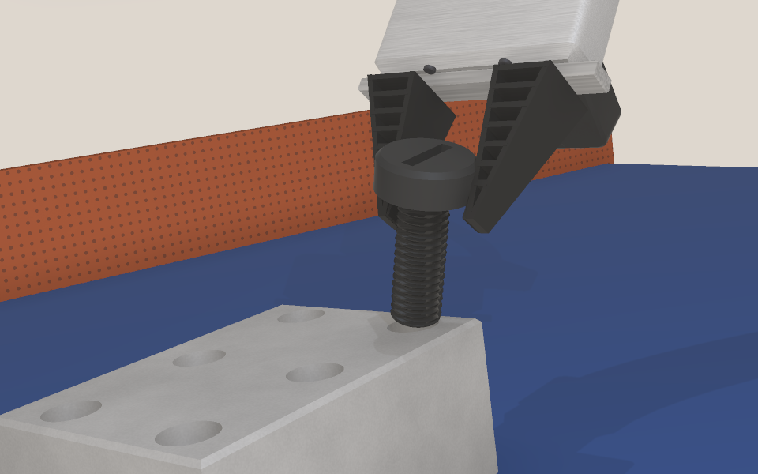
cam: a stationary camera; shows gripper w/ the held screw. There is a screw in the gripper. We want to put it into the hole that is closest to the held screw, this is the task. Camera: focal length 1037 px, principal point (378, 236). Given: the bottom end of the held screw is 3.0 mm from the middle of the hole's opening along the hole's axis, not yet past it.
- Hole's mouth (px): (412, 324)
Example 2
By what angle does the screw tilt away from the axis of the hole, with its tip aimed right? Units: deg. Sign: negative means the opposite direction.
-10
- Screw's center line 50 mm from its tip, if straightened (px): (400, 188)
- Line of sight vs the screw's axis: 60 degrees
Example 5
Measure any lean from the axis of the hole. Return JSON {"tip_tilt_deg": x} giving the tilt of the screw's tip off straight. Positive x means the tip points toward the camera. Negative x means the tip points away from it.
{"tip_tilt_deg": -16}
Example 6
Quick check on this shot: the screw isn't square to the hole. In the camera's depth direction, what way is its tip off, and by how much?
Away from the camera, 16°
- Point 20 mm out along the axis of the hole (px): (406, 274)
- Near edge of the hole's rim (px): (413, 331)
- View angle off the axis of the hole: 75 degrees
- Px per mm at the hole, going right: 2.6
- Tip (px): (415, 315)
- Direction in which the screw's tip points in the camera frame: [-0.05, 0.90, 0.43]
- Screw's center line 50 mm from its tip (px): (424, 197)
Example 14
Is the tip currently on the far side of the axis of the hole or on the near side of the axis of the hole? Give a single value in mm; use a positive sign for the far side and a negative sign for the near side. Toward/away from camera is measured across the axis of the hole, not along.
2
